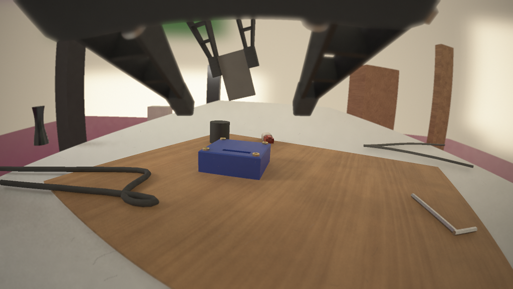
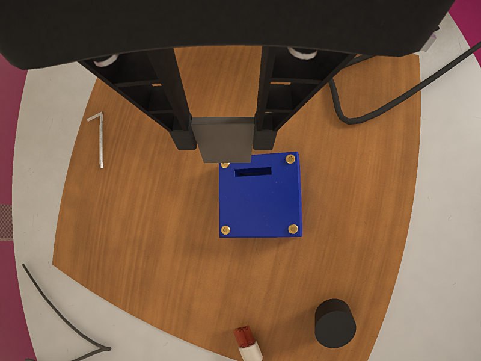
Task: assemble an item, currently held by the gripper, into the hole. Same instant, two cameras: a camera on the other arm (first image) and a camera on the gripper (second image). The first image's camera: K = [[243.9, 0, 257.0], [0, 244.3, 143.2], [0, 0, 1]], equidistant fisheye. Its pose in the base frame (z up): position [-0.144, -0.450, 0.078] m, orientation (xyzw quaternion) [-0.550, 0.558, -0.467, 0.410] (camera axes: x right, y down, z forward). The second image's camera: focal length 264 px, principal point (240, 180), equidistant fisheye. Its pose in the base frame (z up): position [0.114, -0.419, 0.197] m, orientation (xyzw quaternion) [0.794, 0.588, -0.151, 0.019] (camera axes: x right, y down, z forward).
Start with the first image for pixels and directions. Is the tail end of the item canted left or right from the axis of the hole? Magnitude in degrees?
left, 17°
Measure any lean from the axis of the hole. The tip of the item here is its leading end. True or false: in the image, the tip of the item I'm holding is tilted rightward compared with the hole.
True
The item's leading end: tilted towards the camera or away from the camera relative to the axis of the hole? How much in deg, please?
away, 4°
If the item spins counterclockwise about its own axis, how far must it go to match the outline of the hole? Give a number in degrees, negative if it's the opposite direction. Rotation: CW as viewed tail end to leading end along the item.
0
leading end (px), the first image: (242, 97)
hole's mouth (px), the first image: (236, 151)
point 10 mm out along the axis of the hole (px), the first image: (236, 140)
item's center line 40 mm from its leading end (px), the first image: (231, 53)
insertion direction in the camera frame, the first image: [-0.06, 0.97, 0.23]
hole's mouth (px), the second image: (252, 171)
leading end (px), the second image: (227, 160)
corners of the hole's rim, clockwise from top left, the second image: (234, 169), (271, 166), (271, 174), (234, 176)
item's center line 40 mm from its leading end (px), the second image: (222, 121)
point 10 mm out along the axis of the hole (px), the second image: (249, 169)
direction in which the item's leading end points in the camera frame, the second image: [0.00, 0.30, 0.95]
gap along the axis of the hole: 48 mm
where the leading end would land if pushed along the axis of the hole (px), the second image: (248, 175)
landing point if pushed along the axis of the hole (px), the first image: (239, 150)
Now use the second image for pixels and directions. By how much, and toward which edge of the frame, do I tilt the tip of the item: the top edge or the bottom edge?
9° toward the top edge
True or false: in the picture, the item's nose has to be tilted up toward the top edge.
True
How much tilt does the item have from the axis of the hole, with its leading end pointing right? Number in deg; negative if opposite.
-15
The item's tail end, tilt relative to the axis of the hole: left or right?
right
